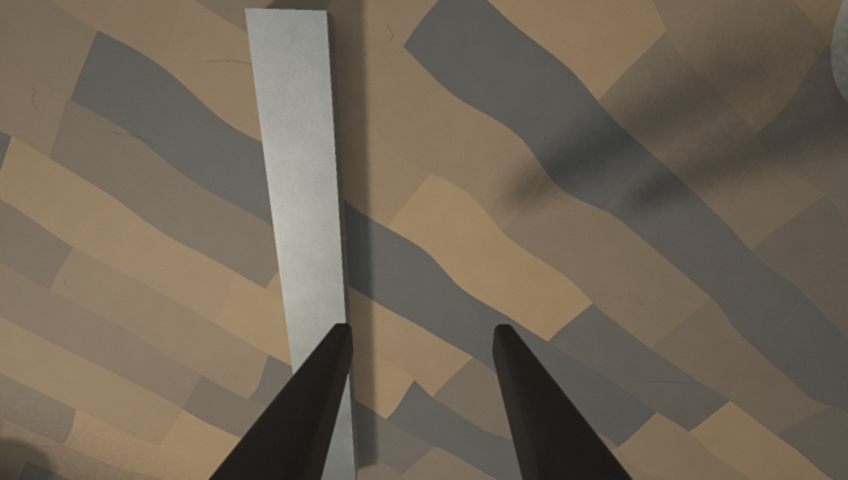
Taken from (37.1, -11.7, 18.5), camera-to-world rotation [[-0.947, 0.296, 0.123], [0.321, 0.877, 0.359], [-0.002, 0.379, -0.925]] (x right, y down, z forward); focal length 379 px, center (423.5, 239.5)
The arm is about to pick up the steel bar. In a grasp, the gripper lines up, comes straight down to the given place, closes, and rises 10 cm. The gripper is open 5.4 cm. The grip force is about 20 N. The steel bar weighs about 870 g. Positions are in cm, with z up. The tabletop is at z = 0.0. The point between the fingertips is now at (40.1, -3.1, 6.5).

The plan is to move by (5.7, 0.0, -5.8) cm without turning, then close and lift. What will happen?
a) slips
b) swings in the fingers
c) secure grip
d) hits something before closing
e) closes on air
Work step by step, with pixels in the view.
Open fingertips: (275, 301) and (374, 301)
Their height above the table: 0.7 cm
Way in: clear.
The fingers overlap it by 0.6 cm from their tips.
Width at the pads: 3.1 cm
Once gripped, the pads press on it head-on.
Weight: about 870 g
Center of mass: (317, 303), 0.2 cm horizontally from the middle of where it's gripped
The pads can hold that.
Answer: c

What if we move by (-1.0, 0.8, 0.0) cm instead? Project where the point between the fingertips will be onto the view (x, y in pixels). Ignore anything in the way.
(453, 349)

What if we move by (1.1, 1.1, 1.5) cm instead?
(404, 396)
